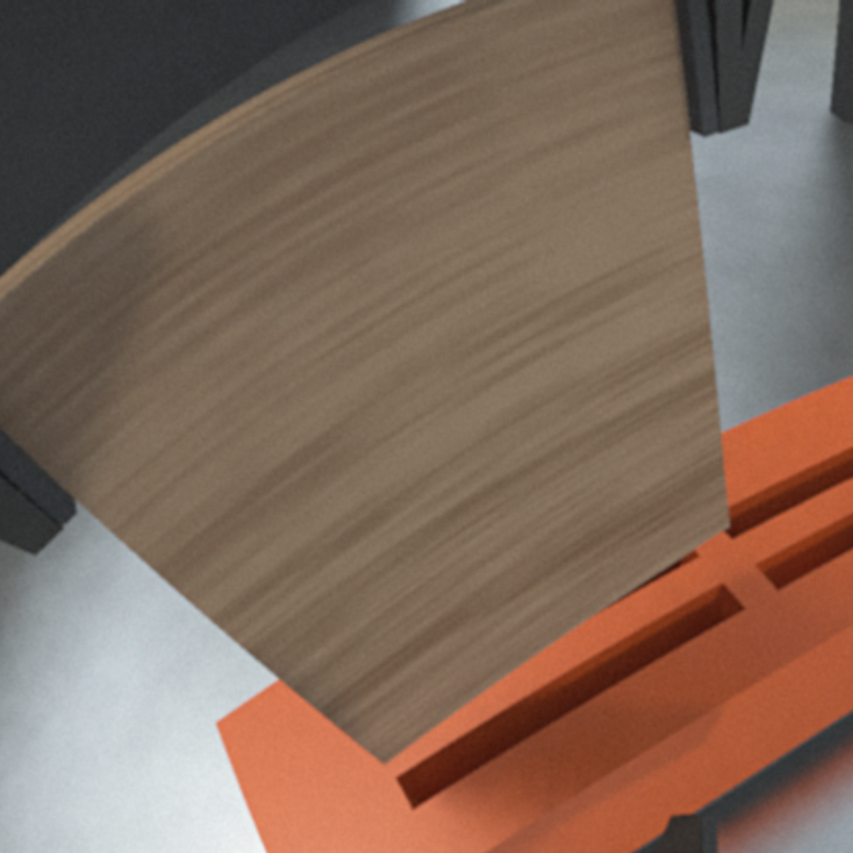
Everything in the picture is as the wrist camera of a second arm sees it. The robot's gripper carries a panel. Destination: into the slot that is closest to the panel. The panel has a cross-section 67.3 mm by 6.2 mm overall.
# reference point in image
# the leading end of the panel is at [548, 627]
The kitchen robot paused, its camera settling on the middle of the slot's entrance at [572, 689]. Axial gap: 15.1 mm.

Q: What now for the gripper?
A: Tilt the panel's tail end 5° right, pivoting on its bottom. Shift the panel 1 mm right and 4 mm closer to the camera. Then push it straight in.

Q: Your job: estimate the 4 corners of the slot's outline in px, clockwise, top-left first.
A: [394, 777], [722, 582], [746, 608], [412, 810]

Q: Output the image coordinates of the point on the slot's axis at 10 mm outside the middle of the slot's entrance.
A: [564, 659]

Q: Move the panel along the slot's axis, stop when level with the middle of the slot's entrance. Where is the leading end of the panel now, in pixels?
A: [563, 673]

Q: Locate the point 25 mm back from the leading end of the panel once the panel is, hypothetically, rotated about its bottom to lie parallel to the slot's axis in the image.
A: [518, 527]
